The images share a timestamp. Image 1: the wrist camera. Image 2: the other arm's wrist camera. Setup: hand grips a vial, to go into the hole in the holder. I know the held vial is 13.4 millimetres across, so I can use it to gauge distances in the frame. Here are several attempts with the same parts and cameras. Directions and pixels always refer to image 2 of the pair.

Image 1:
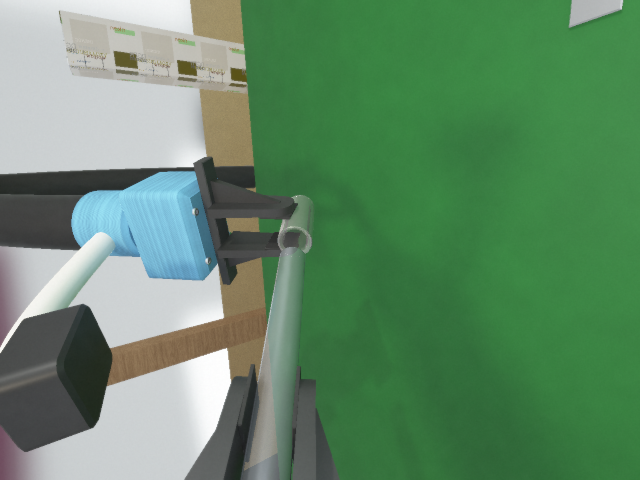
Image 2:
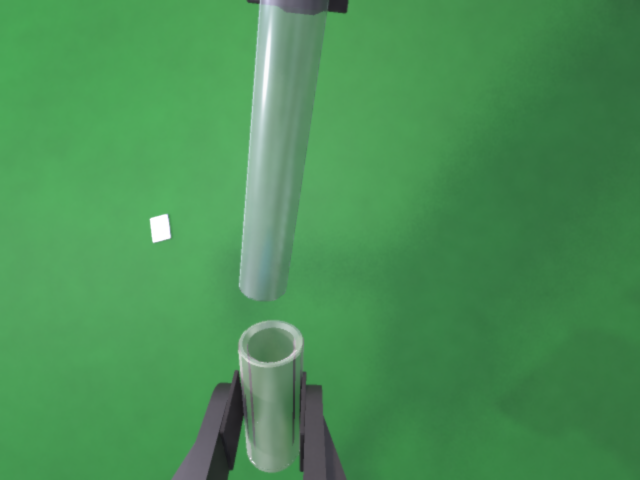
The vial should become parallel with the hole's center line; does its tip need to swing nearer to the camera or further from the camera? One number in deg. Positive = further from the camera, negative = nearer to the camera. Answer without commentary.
-1

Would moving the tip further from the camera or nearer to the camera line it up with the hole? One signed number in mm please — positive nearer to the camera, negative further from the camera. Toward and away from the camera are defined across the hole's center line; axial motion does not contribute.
1.0

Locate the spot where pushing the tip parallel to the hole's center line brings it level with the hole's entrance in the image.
(264,338)

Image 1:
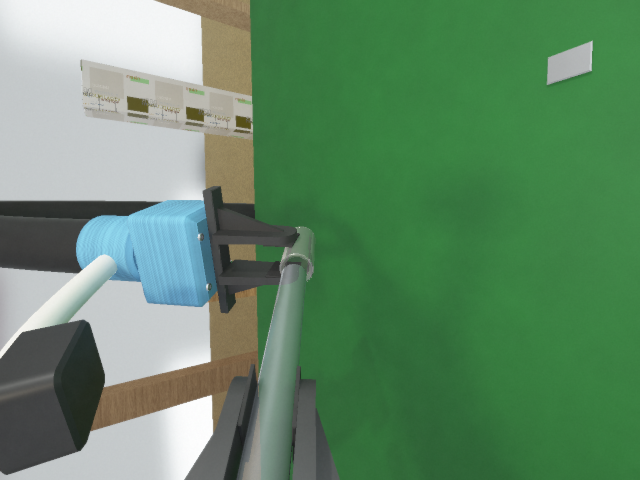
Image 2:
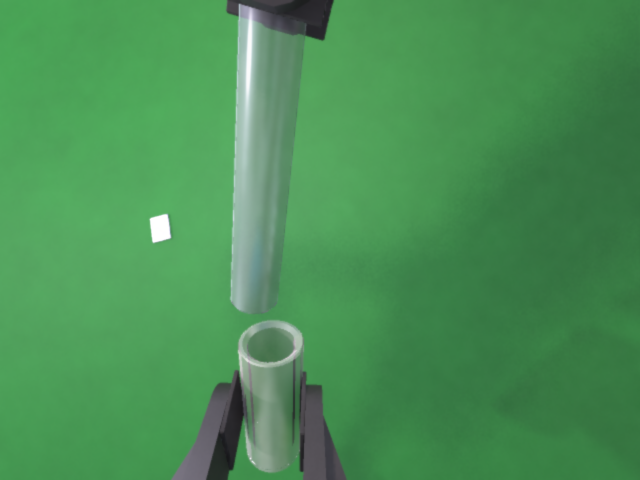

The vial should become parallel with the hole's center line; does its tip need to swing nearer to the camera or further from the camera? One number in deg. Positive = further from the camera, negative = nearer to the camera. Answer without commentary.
-1

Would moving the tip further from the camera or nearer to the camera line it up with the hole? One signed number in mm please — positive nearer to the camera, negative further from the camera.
1.1

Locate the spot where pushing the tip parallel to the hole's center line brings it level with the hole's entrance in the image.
(256,339)

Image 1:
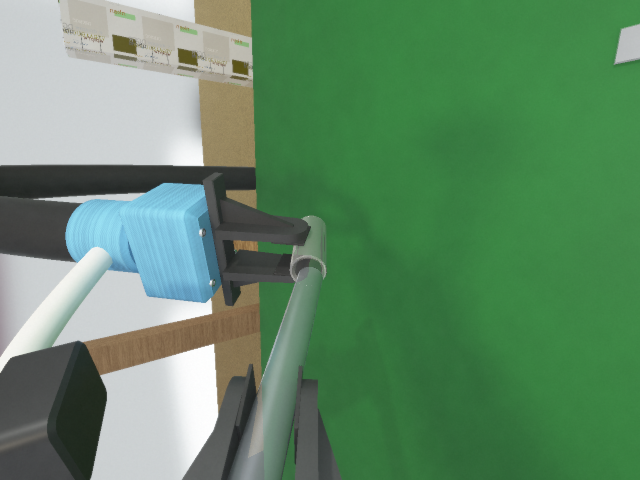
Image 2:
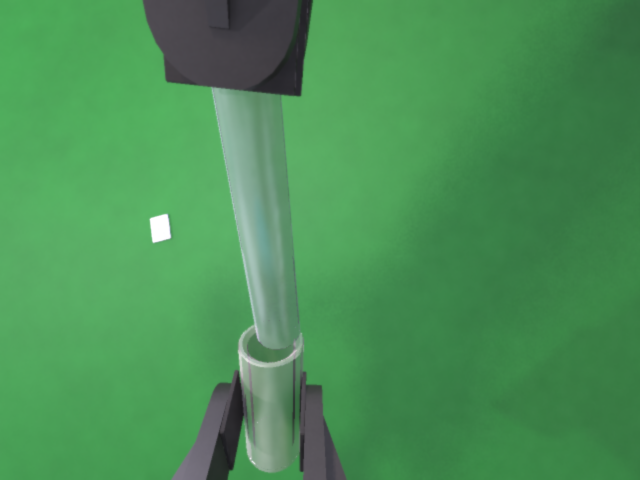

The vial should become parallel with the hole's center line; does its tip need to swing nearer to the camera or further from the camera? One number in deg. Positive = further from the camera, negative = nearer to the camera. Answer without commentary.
-6

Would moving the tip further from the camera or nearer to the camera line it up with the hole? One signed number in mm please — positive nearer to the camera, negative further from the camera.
1.0

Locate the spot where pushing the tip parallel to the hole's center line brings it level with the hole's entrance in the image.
(279,337)

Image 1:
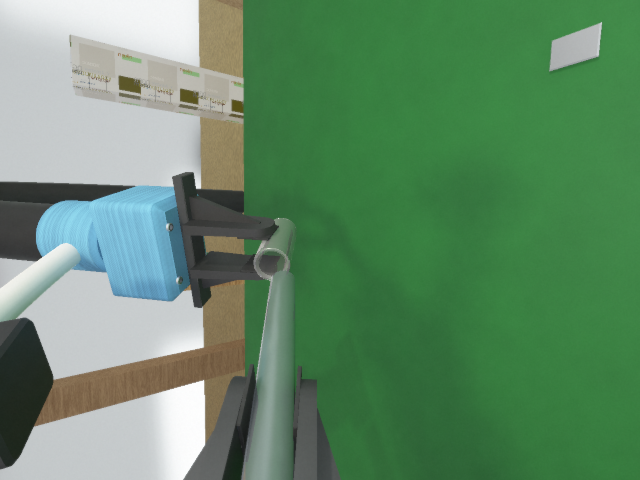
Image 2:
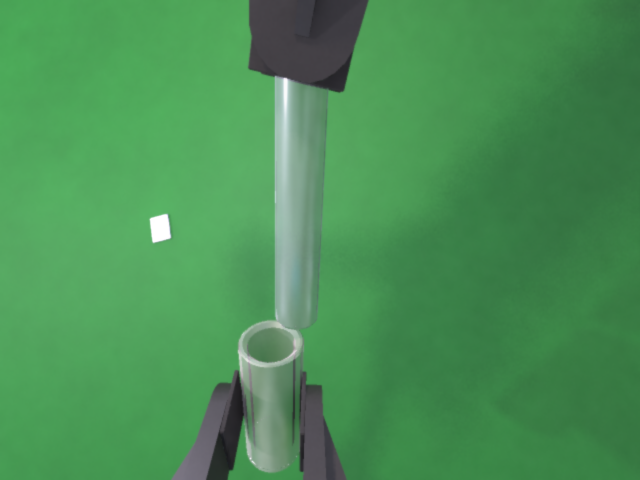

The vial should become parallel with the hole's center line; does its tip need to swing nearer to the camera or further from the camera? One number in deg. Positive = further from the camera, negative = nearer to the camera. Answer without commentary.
4

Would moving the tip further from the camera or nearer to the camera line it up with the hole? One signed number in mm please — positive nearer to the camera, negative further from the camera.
5.6

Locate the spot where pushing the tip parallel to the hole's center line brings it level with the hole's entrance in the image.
(296,327)

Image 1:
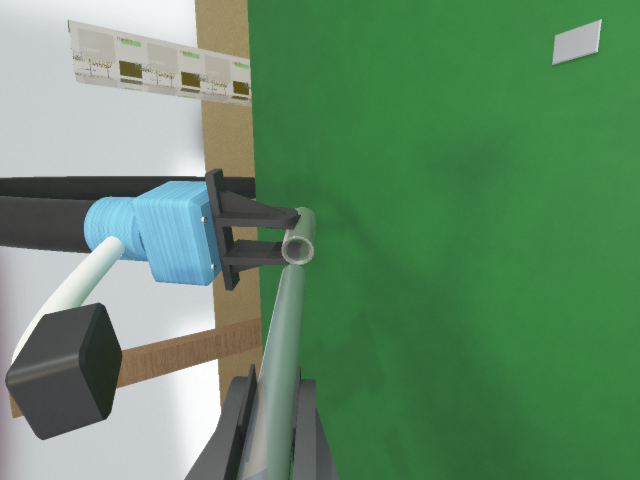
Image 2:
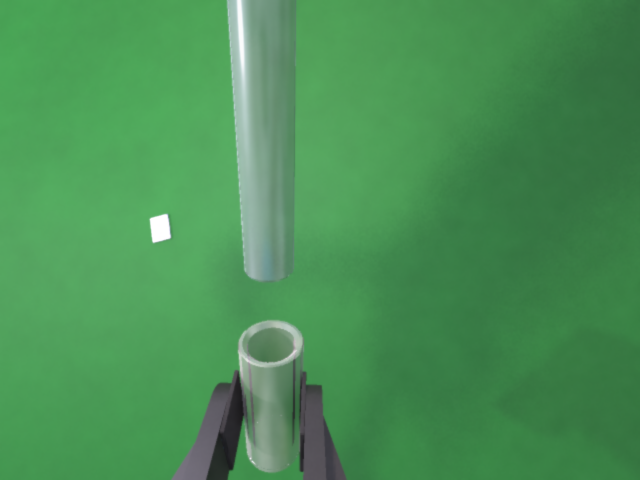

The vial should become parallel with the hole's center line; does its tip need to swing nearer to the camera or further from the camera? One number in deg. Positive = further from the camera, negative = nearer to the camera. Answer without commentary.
0

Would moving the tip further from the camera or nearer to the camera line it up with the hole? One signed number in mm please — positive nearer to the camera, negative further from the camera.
0.0

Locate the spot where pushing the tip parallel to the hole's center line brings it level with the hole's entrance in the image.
(271,340)

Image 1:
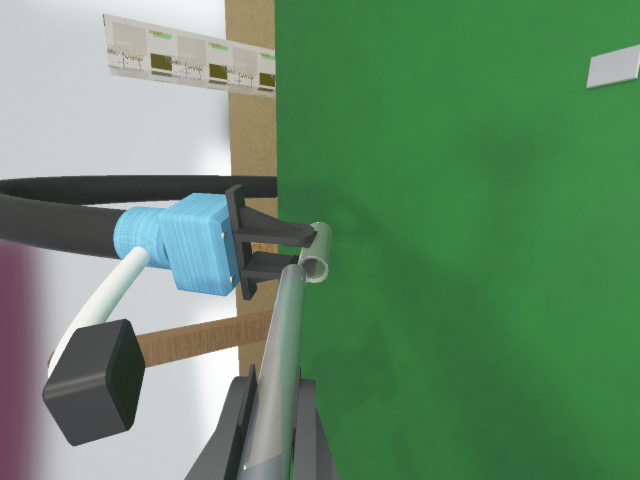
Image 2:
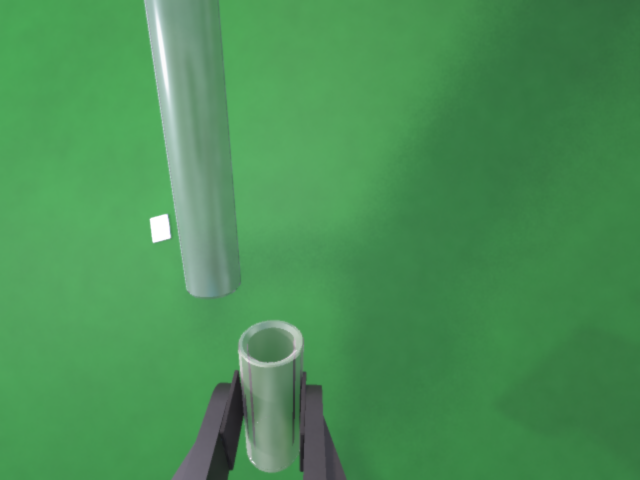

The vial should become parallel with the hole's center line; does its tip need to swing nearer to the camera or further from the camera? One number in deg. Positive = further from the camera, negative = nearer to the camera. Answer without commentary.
5

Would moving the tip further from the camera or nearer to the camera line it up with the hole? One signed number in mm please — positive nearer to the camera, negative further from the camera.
-3.5

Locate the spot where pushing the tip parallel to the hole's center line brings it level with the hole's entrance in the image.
(222,356)
